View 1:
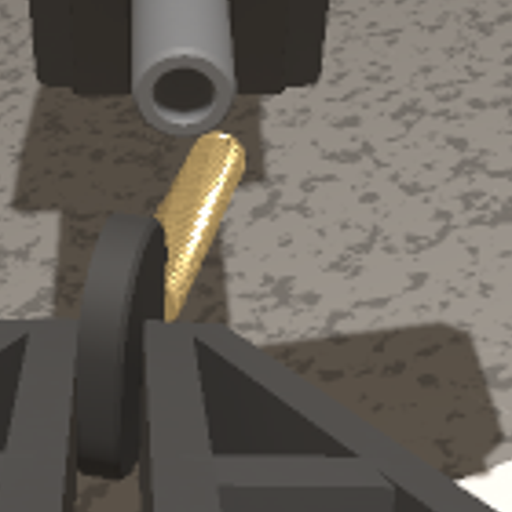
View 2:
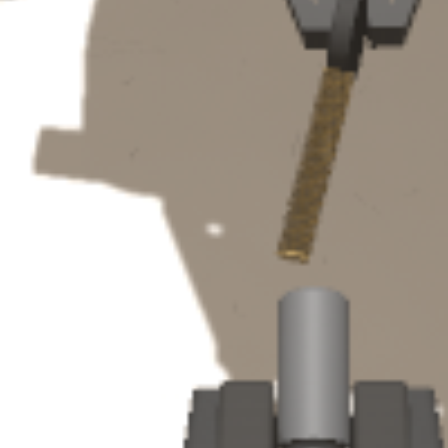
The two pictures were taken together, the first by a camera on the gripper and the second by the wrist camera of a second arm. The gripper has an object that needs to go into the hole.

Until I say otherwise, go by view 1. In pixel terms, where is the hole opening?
(184, 96)
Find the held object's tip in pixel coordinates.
(219, 157)
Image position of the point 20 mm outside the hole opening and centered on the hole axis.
(191, 265)
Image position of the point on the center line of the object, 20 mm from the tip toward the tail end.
(153, 286)
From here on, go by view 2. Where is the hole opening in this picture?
(313, 299)
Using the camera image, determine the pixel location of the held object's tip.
(292, 258)
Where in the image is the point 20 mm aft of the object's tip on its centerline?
(333, 93)
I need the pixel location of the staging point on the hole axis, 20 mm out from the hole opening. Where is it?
(313, 137)
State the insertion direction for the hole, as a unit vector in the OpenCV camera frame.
[0.00, 0.93, -0.37]
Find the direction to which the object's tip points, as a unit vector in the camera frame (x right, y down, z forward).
[-0.23, 0.95, -0.18]
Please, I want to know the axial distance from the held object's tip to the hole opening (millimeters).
5.5
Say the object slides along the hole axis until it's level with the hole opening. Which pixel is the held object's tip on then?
(292, 304)
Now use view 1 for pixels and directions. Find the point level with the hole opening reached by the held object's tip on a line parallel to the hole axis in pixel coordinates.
(215, 115)
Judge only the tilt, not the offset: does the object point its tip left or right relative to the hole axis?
Right
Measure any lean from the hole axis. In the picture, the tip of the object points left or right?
right
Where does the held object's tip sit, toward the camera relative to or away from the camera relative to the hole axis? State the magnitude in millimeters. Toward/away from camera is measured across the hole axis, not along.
1.8 mm away
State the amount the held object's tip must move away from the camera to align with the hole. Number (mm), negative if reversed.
-1.8
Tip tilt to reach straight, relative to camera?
12° toward the camera.
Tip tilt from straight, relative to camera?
12° away from the camera.
